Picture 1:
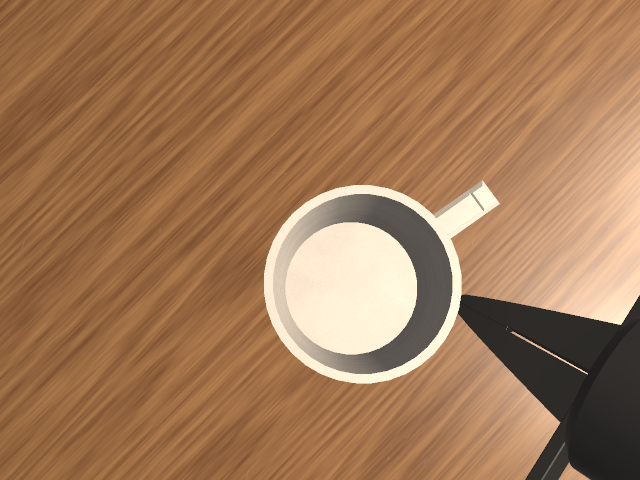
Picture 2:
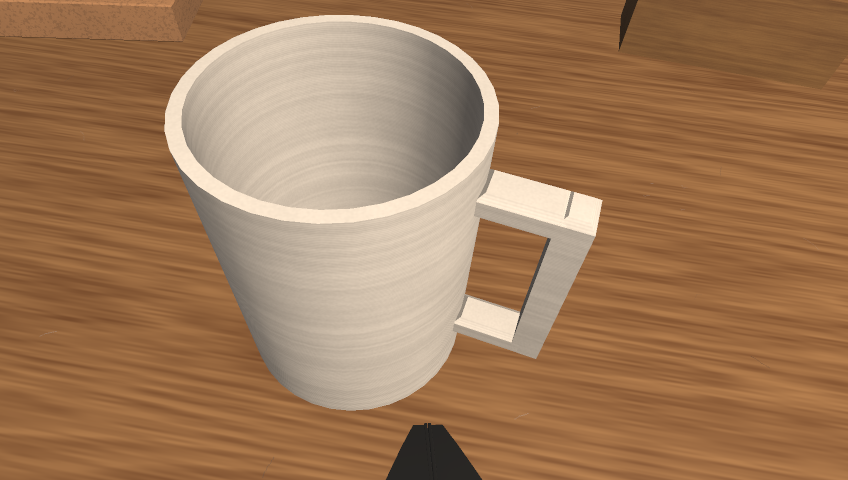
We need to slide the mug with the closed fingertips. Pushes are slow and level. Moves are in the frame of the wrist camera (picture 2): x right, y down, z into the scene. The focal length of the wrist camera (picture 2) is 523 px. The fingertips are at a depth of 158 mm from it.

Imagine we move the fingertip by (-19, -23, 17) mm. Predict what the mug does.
It slides, and turns clockwise by about 10° (seen from above).
